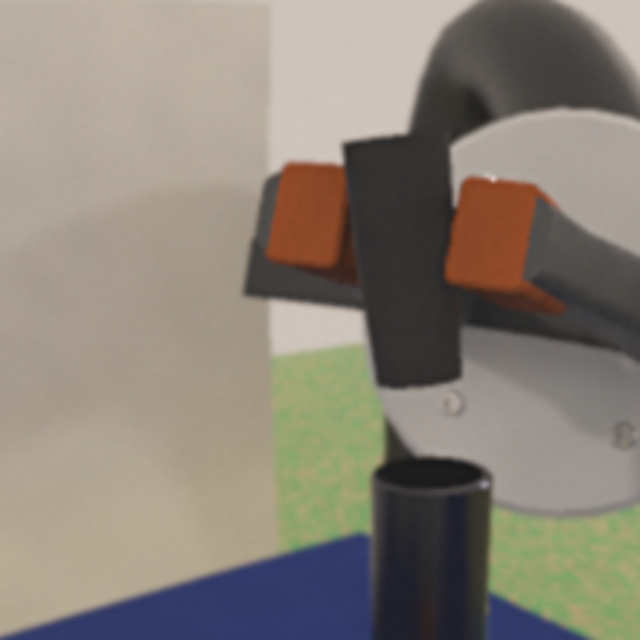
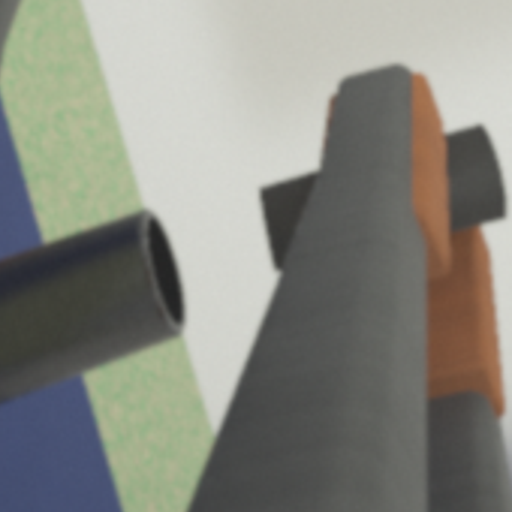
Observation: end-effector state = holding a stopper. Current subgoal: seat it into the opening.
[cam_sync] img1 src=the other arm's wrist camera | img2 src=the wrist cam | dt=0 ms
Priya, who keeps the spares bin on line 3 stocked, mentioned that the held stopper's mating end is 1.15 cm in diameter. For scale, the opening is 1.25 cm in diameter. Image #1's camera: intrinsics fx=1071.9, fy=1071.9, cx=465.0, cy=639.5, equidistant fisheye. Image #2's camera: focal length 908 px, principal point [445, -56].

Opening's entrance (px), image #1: [432, 472]
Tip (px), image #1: [419, 380]
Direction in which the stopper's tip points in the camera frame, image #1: [0.09, 0.91, 0.41]
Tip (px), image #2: [266, 229]
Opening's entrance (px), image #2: [165, 270]
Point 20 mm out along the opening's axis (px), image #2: [332, 209]
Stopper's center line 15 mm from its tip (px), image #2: [388, 197]
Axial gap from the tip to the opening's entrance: 1.2 cm
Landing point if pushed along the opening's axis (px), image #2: [169, 264]
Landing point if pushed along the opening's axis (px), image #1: [417, 476]

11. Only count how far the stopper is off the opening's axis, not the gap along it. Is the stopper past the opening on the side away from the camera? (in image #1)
No

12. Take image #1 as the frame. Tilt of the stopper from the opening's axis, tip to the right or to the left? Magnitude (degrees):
Right, 7°

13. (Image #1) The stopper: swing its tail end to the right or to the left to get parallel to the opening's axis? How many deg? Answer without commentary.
Right, 7°

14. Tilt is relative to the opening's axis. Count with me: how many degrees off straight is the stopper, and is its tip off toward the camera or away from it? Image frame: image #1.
2 degrees, toward the camera.

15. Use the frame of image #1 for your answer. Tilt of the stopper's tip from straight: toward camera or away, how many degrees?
Toward, 2°

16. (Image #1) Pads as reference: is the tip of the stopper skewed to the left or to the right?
Right

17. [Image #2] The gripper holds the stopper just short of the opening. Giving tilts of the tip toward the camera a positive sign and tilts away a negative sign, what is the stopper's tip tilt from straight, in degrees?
+4°

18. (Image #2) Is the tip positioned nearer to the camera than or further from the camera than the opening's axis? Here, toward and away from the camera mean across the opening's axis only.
Further

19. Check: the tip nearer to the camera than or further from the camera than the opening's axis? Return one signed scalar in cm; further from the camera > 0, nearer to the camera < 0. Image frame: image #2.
+0.2
